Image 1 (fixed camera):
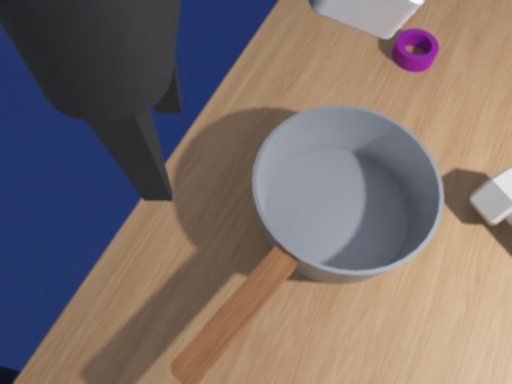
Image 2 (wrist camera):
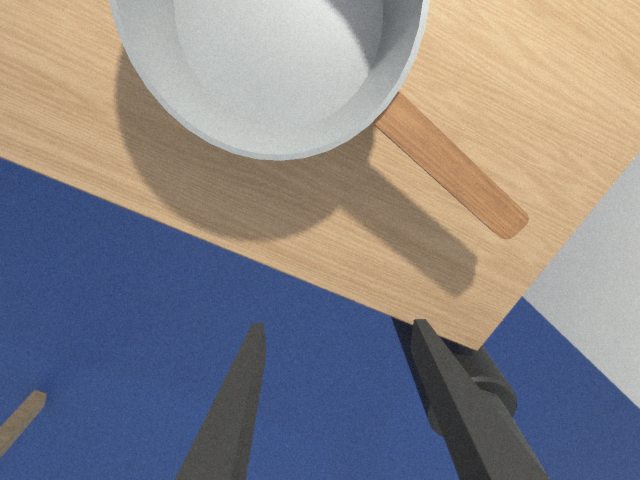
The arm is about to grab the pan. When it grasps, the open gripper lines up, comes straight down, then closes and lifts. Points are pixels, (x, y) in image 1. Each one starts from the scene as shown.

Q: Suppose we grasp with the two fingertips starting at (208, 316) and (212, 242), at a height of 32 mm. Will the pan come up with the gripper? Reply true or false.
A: false

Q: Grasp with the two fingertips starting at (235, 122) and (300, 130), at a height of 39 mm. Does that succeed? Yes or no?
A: No
